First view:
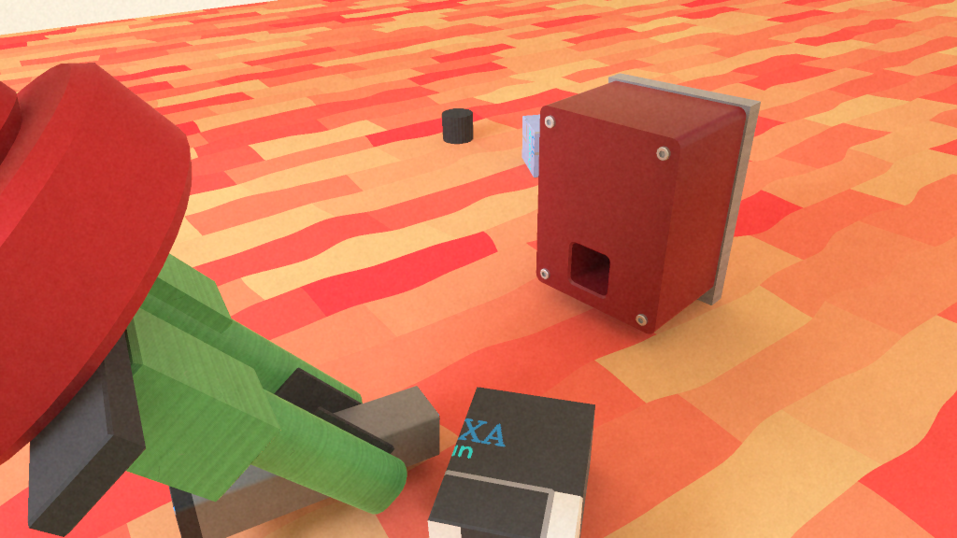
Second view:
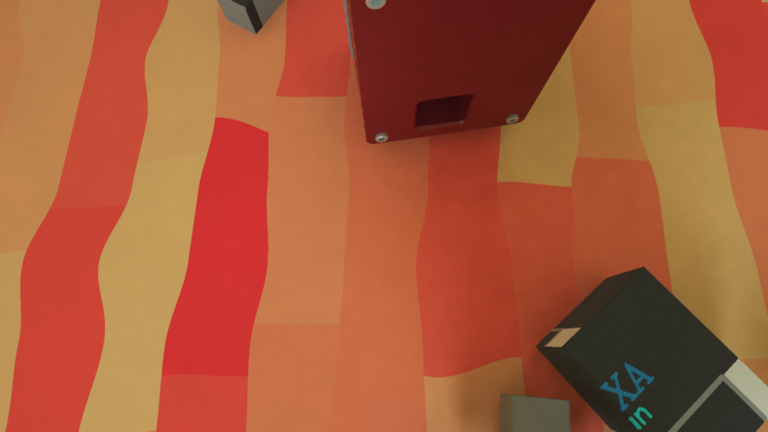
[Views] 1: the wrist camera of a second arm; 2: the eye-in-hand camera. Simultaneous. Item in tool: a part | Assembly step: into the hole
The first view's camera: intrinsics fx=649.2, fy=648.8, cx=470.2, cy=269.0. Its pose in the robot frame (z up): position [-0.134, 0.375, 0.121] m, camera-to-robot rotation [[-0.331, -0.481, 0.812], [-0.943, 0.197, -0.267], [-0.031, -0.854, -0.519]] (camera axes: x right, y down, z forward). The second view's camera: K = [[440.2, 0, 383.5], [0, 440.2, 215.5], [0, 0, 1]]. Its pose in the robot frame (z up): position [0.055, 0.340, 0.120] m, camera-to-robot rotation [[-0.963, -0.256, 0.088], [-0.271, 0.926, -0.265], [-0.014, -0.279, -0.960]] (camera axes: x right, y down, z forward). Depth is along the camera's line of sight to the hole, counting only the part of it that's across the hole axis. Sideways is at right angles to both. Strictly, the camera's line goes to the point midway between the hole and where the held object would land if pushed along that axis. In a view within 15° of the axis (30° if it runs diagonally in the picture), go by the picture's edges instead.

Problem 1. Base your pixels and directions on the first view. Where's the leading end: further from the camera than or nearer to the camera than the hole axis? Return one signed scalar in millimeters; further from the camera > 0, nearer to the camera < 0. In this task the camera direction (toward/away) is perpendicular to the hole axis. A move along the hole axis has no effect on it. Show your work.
The first view: leading end at (428, 419), hole at (588, 270)
The second view: leading end at (532, 396), hole at (443, 113)
Let g be the gap along the axis, d the offset away from the first view's camera, and s the offset downward in the first view
s ≈ 13.6 mm
In the first view it looks 65.1 mm out along the axis: 0.72 g + 0.7 d - 0.03 s = 65.1
In the second view it looks 8.5 mm across the axis (right is positive): -0.81 d + 0.59 s = 8.5
Solving: g = 91.6 mm, d = -0.6 mm
Answer: -0.6

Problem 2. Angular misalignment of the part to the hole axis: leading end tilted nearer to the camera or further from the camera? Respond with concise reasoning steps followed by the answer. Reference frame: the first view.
If it were straight, the part would be seen about 65° from end-on
It's seen about 71° from end-on
Its back end leans 71 - 65 = 6° further from the camera, so its leading end points nearer to the camera
Answer: nearer

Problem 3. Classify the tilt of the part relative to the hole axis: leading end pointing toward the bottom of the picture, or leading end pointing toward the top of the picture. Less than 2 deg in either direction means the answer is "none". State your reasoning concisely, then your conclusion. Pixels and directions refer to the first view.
Leading end at (428, 419)
50 mm back along its center line: (262, 479)
If it were straight, that would be at (282, 517)
The difference has a component of 42.5 px toward the top of the picture
At about 3.78 px/mm, that's 42.5 / 3.78 = 11.2 mm
Its back end leans asin(11.2 / 50) = 13° that way, so its leading end points toward the bottom of the picture
Answer: down
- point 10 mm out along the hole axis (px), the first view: (571, 280)
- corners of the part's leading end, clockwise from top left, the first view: (416, 383), (440, 415), (440, 456), (416, 423)
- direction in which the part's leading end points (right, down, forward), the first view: [0.87, -0.22, 0.44]
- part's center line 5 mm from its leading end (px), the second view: (533, 414)
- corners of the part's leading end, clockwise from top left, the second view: (498, 392), (551, 398), (570, 400), (512, 394)
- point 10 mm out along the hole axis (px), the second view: (448, 140)
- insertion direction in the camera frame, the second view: [-0.15, -0.95, 0.28]
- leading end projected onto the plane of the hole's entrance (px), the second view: (470, 121)
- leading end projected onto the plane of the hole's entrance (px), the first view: (608, 298)

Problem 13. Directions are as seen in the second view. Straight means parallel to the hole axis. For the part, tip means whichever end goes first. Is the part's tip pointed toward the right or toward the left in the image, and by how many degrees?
Toward the right, 12°

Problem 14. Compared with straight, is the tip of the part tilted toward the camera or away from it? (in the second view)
The tip is tilted 7° away from the camera.

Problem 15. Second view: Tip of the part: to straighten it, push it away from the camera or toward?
Toward
